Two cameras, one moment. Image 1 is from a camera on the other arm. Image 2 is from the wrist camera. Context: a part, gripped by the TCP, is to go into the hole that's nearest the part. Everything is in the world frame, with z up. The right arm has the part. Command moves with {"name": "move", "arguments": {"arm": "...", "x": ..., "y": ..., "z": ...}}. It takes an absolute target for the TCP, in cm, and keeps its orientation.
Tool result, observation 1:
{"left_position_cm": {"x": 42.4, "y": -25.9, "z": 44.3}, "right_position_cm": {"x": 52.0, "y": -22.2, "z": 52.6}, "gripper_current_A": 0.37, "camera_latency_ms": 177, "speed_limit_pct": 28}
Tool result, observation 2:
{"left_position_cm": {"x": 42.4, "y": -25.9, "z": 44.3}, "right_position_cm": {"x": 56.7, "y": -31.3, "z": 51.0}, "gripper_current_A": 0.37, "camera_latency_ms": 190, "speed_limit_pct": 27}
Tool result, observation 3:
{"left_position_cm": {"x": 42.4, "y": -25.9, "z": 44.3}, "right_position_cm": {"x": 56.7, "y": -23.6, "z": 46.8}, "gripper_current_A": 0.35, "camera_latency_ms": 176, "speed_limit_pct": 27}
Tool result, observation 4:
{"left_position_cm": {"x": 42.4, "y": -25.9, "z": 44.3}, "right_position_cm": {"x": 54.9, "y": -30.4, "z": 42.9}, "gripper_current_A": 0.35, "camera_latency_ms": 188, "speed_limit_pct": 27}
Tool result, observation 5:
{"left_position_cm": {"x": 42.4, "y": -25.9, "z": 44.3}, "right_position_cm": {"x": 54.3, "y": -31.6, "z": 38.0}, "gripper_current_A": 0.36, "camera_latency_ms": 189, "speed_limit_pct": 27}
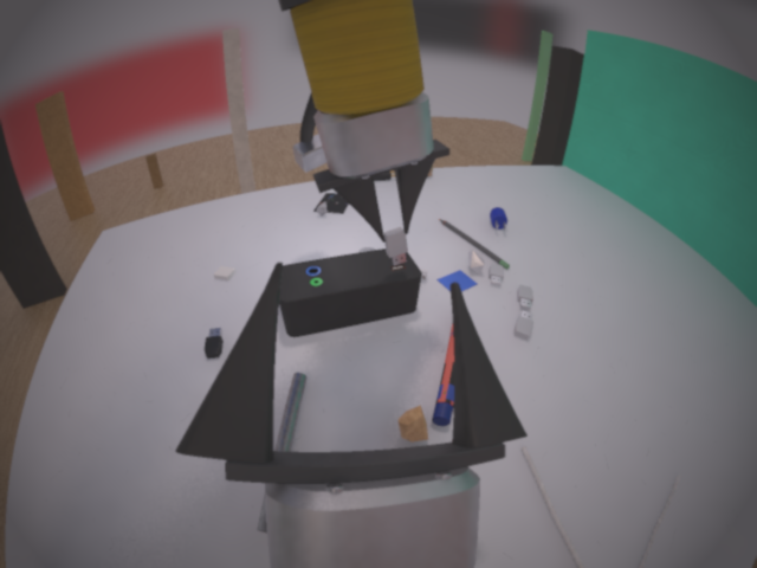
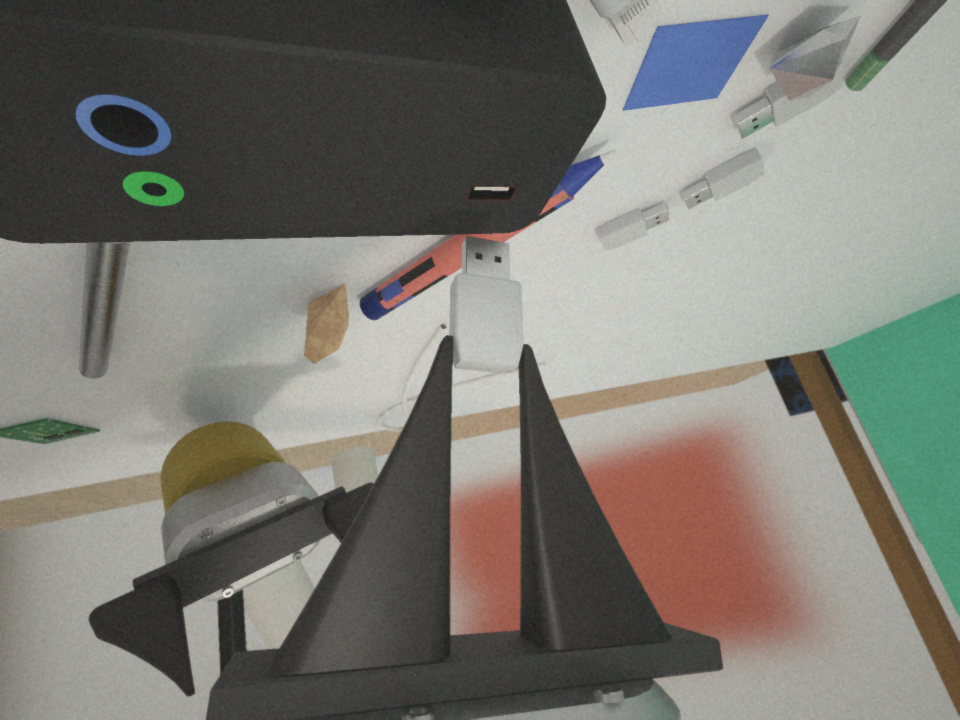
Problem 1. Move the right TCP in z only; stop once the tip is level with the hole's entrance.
{"name": "move", "arguments": {"arm": "right", "x": 54.3, "y": -31.6, "z": 36.9}}
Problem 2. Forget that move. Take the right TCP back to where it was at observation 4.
{"name": "move", "arguments": {"arm": "right", "x": 54.9, "y": -30.4, "z": 42.9}}
